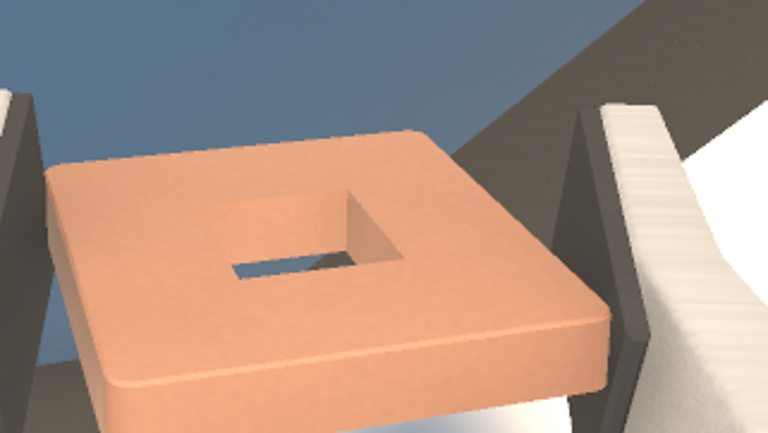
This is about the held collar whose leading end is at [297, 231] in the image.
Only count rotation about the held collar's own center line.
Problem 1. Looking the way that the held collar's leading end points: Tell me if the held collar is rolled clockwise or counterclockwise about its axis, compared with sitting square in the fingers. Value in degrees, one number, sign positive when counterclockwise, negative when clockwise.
-18
